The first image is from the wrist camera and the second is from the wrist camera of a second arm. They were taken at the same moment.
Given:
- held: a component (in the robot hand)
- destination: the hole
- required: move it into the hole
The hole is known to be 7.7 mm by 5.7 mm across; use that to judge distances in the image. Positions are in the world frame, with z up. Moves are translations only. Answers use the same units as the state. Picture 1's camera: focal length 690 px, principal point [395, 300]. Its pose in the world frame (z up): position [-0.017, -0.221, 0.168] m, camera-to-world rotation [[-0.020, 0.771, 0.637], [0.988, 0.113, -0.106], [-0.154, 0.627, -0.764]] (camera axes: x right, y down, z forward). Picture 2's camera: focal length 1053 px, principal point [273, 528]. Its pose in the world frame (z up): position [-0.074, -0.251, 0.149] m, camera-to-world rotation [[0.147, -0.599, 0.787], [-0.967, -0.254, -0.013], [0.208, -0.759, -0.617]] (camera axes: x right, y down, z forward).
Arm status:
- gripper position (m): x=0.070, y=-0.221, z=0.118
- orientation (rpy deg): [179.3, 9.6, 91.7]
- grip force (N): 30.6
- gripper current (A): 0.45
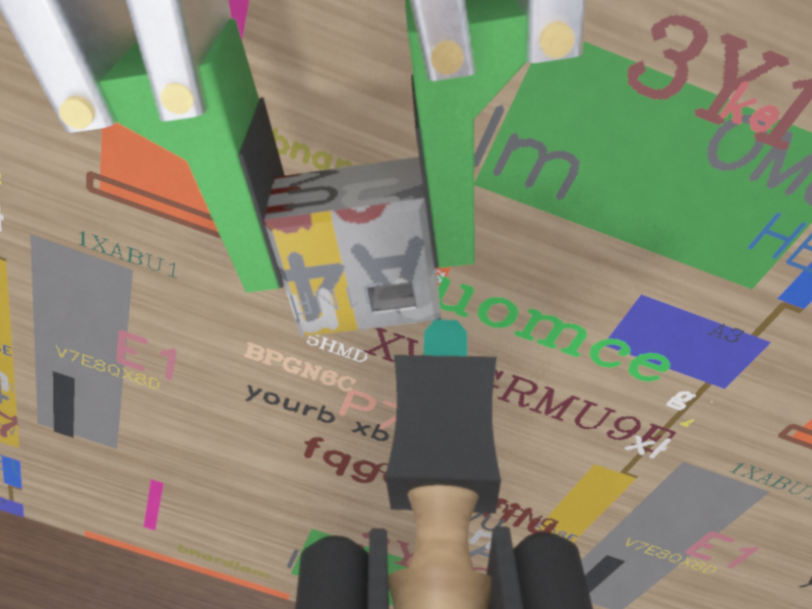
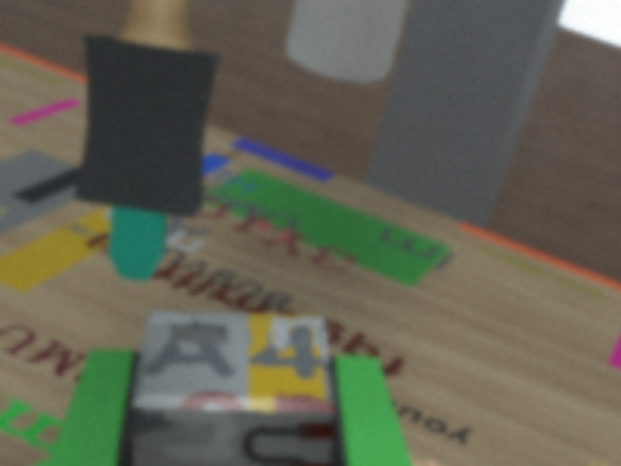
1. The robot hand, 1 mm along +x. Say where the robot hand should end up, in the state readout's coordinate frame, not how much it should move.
x=0.071, y=-0.221, z=0.118
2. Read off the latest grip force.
30.6 N
